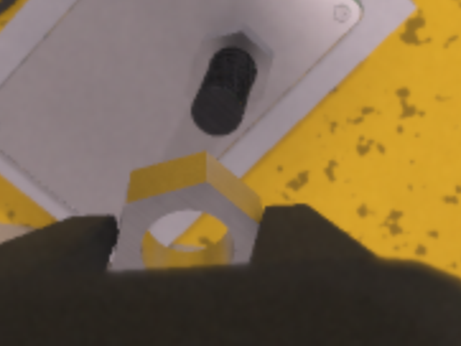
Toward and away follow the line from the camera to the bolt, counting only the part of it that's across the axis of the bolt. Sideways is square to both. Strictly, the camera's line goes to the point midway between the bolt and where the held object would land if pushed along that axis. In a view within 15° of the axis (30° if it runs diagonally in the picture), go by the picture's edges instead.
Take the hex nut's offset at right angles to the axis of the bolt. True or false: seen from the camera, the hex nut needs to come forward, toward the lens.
False

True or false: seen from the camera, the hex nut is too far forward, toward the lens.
True

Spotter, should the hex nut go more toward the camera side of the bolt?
No

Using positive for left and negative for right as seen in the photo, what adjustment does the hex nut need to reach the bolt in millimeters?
+1 mm

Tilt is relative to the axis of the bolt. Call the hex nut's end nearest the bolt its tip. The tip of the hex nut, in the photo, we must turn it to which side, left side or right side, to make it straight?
right
